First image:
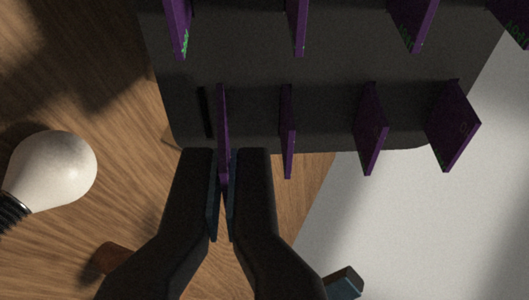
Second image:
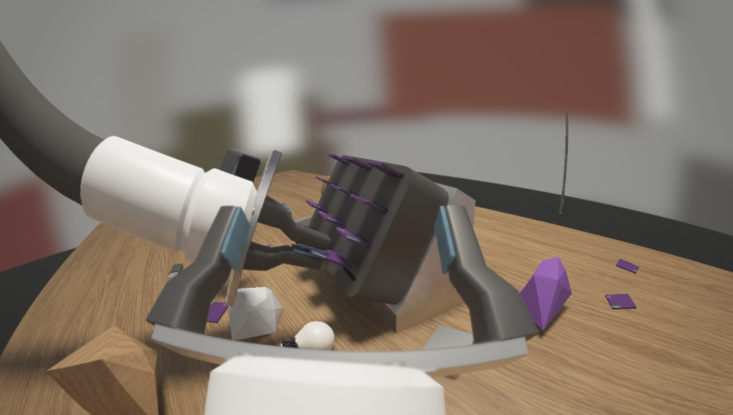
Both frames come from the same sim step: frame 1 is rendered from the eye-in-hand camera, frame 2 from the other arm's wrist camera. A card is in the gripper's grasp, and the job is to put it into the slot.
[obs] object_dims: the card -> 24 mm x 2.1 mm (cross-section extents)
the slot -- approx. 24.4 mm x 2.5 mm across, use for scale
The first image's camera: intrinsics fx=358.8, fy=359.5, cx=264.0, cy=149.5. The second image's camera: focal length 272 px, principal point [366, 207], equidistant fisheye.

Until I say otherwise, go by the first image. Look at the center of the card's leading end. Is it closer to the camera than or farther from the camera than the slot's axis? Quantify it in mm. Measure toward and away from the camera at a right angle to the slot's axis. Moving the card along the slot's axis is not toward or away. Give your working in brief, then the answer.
The first image: leading end at [222, 110], slot at [205, 115]
The second image: leading end at [345, 261], slot at [348, 273]
Let g be the gap along the axis, d the offset away from the first image's camera, and s the offset to the right in the first image
s ≈ 5.6 mm
In the first image it looks -2.2 mm out along the axis: 0.71 g + 0.7 d - 0.02 s = -2.2
In the second image it looks 4.9 mm out along the axis: 0.87 g - 0.44 d - 0.23 s = 4.9
Solving: g = 3.7 mm, d = -6.7 mm
=> 6.7 mm closer
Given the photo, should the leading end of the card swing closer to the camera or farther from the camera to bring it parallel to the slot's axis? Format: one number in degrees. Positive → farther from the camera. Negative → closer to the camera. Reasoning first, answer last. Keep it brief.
Leading end at [222, 110]
30 mm back along its center line: [226, 191]
If it were straight, that would be at [220, 189]
The difference has a component of 2.5 px farther from the camera
At about 2.05 px/mm, that's 2.5 / 2.05 = 1.2 mm
Its rear end leans asin(1.2 / 30) = 2° that way, so its leading end points closer to the camera
=> 2
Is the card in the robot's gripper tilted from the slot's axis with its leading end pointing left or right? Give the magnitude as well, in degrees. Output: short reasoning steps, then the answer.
Leading end at [222, 110]
30 mm back along its center line: [226, 191]
If it were straight, that would be at [220, 189]
The difference has a component of 6.4 px right
At about 3.74 px/mm, that's 6.4 / 3.74 = 1.7 mm
Its rear end leans asin(1.7 / 30) = 3° that way, so its leading end points left
=> 3 degrees left
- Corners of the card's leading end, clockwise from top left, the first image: [215, 82], [222, 82], [229, 133], [222, 134]
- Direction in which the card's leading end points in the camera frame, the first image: [-0.10, -0.80, 0.59]
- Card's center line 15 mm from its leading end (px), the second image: [328, 255]
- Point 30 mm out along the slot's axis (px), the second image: [312, 262]
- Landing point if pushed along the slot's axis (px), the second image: [349, 262]
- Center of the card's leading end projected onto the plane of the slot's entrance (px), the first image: [223, 102]
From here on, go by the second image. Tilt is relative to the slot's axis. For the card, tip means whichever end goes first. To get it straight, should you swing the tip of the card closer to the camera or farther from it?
closer
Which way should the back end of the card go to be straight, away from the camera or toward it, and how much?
Away from the camera, 4 degrees.
